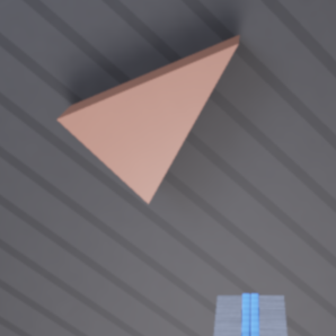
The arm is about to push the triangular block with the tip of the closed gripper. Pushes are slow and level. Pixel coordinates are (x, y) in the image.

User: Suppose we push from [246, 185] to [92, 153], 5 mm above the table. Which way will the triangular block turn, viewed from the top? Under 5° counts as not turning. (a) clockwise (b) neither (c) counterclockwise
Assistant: a
